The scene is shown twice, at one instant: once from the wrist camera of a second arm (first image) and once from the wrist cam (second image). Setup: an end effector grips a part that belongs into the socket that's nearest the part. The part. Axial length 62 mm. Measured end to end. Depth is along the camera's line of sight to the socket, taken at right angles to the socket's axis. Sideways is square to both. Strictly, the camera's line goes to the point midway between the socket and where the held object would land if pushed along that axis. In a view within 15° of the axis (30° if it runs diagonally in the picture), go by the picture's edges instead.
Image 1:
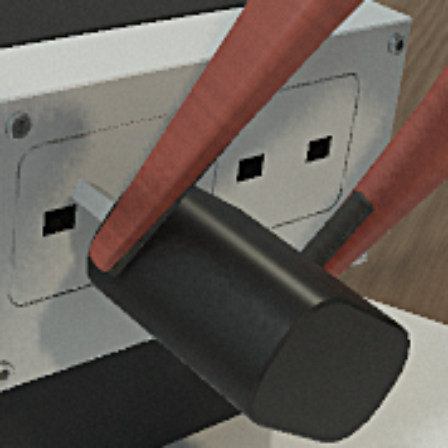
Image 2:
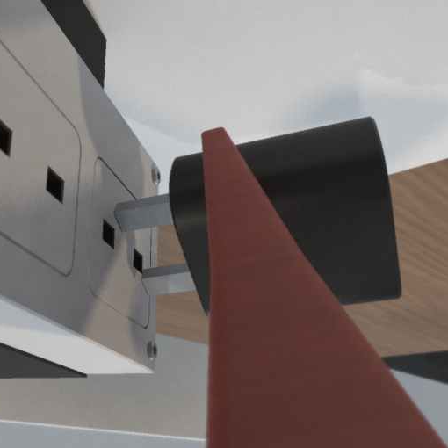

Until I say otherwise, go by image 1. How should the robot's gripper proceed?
Tilt the part's rear end 3.2° toward the top of the picture and 3.0° to the near side, pivoting on its tip. Twist it 31.9° counterclockwise, as seen from its rear end. Shift the part 1.9 mm toward the bottom of the picture. Then slide it straight in.
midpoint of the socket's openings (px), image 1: x=104, y=208
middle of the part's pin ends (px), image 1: x=117, y=205
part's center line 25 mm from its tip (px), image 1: x=198, y=268
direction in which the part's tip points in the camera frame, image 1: [-0.55, -0.47, 0.70]
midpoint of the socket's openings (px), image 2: x=124, y=248
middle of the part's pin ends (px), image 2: x=131, y=251
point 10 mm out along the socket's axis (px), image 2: x=160, y=245
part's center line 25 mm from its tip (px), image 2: x=226, y=236
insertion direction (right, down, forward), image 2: [-0.93, 0.09, 0.36]
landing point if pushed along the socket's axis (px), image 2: x=122, y=252
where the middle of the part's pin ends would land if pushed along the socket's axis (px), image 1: x=109, y=200

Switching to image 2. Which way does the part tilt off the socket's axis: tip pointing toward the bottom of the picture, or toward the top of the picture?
down

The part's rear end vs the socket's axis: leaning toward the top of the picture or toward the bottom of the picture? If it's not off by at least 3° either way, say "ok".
up
